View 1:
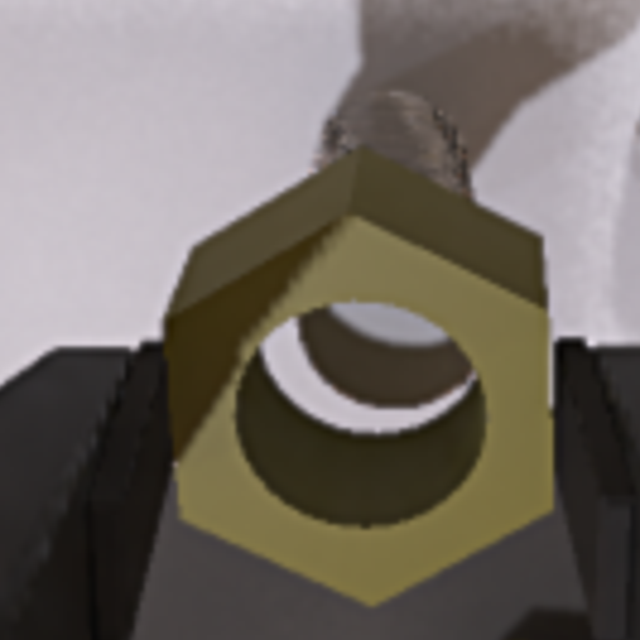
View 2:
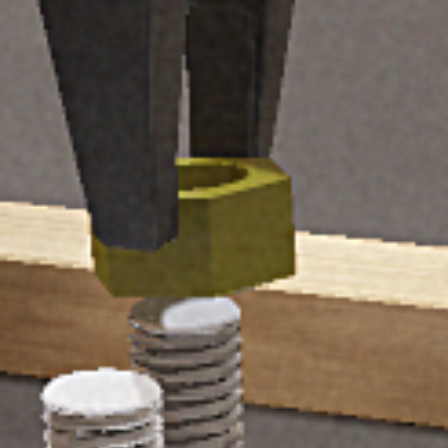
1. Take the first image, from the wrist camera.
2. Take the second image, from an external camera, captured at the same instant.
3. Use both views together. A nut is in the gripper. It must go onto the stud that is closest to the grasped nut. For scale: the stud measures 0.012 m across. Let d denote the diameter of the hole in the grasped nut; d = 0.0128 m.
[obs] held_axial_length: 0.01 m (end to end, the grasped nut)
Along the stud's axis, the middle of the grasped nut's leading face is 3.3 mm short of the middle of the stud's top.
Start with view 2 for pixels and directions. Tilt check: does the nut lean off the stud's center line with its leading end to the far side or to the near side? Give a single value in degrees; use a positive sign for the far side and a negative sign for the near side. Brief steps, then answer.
If it were straight, the nut would be seen about 72° from end-on
It's seen about 77° from end-on
Its rear end leans 77 - 72 = 5° to the far side, so its leading end points to the near side
=> -5
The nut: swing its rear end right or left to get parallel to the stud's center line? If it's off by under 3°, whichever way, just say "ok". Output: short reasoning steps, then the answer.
Leading end at (194, 275)
10 mm back along its center line: (187, 179)
If it were straight, that would be at (191, 181)
The difference has a component of 4.4 px left
At about 9.84 px/mm, that's 4.4 / 9.84 = 0.4 mm
Its rear end leans asin(0.4 / 10) = 2° that way, so its leading end points right
=> ok
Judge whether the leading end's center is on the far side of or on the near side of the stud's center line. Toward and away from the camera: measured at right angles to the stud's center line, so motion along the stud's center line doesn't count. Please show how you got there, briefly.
View 2: leading end at (194, 275), stud at (184, 309)
View 1: leading end at (372, 330), stud at (396, 320)
Let g be the gap along the axis, d the offset away from view 2's camera, and s the offset to the right in view 2
s ≈ 1.1 mm
In view 2 it looks 3.4 mm out along the axis: 0.95 g + 0.32 d = 3.4
In view 1 it looks -1.3 mm across the axis (right is positive): -0.94 d - 0.34 s = -1.3
Solving: g = 3.2 mm, d = 1.0 mm
=> far side
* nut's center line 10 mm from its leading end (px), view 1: (361, 415)
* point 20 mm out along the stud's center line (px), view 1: (403, 473)
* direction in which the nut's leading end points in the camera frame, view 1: [0.01, -0.32, 0.95]
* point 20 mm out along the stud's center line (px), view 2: (179, 120)
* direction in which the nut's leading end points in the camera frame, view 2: [0.08, 0.97, 0.23]
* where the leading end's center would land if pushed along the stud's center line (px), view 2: (194, 305)
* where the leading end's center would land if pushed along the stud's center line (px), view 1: (372, 309)
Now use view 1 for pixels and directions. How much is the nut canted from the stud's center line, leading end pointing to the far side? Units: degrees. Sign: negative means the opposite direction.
-4
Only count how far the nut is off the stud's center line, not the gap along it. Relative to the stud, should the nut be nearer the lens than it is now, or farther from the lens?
Farther
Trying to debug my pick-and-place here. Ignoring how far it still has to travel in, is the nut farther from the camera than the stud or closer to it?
Closer
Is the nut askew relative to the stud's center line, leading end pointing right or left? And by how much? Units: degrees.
4° right
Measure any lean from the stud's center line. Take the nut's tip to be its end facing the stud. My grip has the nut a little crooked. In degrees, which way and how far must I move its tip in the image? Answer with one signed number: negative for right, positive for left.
4°
